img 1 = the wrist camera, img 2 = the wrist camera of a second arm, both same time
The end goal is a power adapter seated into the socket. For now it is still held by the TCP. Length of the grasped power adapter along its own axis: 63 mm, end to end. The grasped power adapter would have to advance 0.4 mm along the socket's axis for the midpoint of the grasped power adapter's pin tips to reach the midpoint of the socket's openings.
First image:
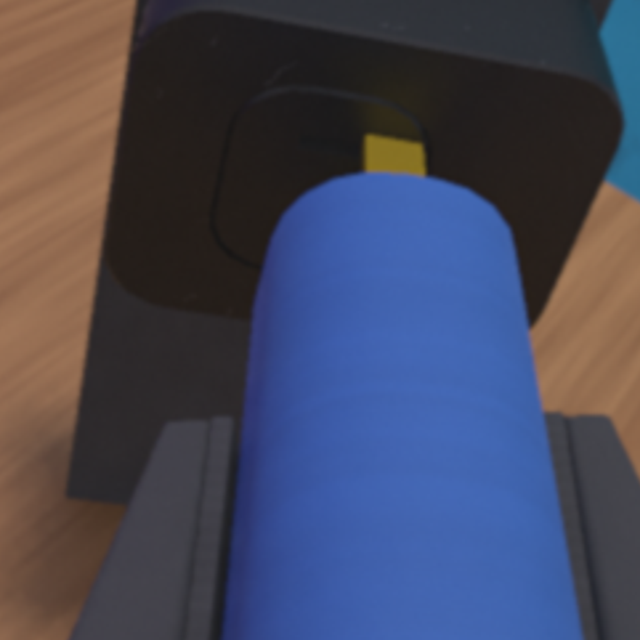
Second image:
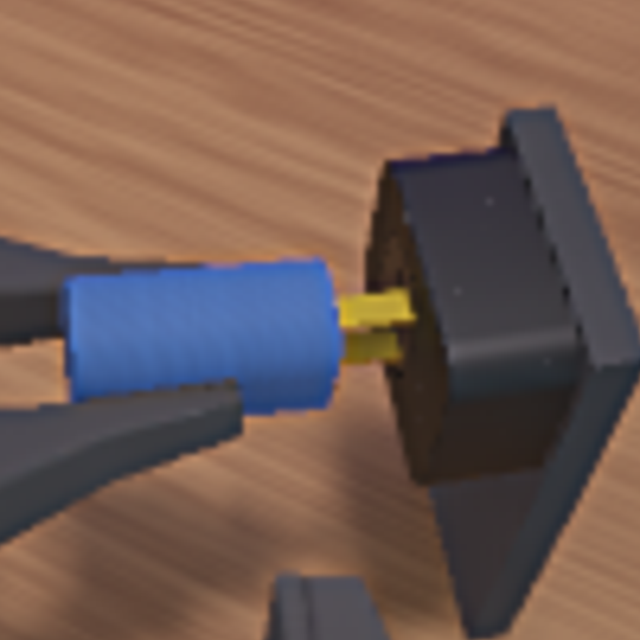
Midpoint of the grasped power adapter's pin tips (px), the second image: (403, 326)
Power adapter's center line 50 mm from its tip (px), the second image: (139, 350)
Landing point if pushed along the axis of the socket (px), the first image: (378, 184)
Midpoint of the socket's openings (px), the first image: (318, 189)

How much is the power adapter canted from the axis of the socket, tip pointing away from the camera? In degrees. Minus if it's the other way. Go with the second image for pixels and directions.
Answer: 2
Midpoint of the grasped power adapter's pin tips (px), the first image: (378, 187)
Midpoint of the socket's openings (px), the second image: (396, 304)

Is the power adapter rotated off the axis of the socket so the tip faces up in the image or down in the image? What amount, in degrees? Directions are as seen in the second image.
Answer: Down, 1°
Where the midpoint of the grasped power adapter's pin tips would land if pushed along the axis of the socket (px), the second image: (405, 325)
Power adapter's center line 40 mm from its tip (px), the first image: (388, 502)
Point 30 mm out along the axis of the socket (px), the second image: (242, 322)

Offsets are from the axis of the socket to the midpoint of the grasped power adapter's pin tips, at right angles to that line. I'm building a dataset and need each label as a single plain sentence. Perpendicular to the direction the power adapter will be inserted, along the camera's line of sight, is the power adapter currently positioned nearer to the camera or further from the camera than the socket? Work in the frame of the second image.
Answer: It is positioned nearer to the camera.

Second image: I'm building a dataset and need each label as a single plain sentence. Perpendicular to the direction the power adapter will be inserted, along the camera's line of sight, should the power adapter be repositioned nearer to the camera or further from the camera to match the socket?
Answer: It should be repositioned further from the camera.

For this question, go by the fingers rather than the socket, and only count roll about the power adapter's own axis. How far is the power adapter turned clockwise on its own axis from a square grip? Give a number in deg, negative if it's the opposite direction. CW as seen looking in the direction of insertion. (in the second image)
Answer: 14
